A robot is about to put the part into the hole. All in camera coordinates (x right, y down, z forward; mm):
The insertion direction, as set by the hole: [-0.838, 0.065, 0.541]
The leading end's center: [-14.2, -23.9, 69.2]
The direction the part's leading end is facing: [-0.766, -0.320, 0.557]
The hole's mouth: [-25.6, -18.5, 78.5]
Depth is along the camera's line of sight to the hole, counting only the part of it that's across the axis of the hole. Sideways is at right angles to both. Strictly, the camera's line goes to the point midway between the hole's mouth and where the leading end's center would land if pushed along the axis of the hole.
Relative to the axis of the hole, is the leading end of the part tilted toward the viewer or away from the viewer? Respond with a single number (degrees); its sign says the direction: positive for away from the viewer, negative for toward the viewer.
13.0
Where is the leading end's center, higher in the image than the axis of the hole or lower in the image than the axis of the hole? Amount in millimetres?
higher, 4.8 mm
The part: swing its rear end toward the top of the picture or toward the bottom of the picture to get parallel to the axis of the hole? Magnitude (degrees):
up, 18.6°
